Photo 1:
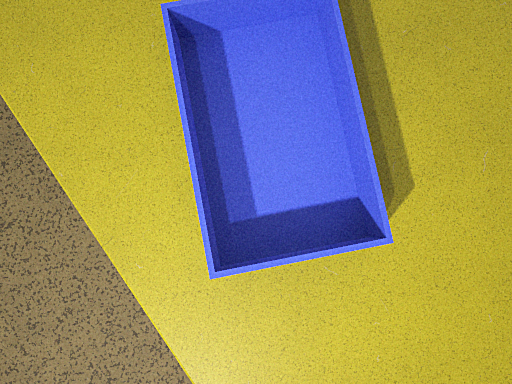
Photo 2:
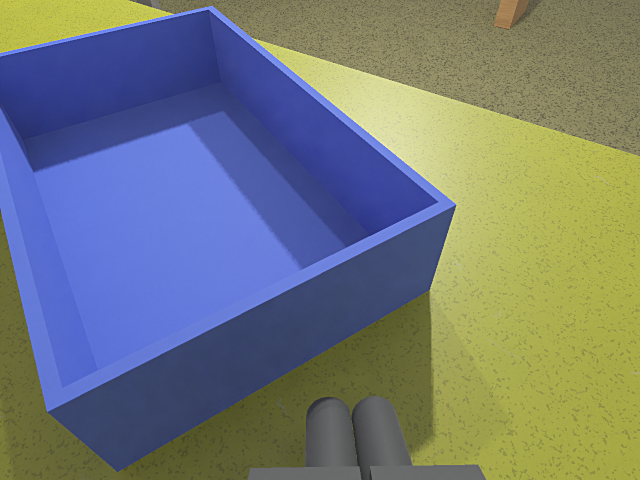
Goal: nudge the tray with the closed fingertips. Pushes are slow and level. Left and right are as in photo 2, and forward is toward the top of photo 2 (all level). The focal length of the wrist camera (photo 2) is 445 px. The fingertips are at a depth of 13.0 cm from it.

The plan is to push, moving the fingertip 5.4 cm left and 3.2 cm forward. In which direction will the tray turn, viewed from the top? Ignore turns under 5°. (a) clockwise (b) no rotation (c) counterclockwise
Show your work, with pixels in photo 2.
The push goes from (350, 415) to (186, 319).
In photo 2, it goes mostly left.
The center of mass is at (183, 180).
The push's line passes below the center of mass.
Pushing left, below the center of mass, turns it clockwise.
Answer: a

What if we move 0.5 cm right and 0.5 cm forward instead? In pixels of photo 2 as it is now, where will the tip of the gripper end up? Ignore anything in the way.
(368, 396)

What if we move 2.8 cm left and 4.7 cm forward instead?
(267, 283)
